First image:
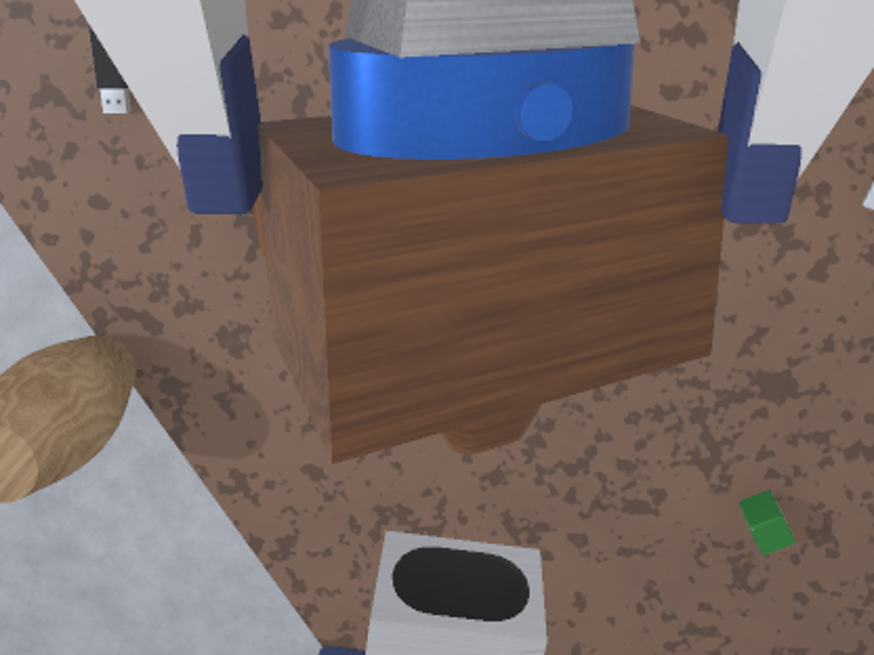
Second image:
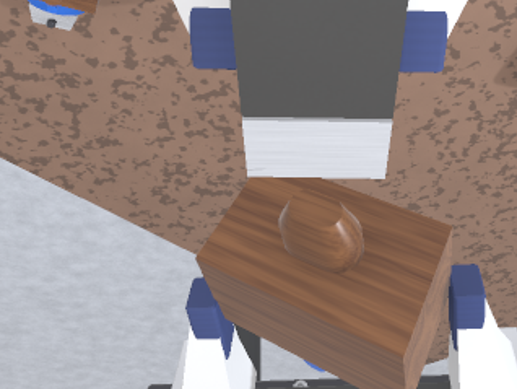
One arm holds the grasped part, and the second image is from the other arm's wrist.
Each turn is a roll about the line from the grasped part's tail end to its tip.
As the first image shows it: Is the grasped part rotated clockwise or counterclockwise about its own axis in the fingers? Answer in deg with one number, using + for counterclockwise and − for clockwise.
27
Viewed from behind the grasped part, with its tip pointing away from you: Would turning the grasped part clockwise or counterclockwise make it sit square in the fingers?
Clockwise
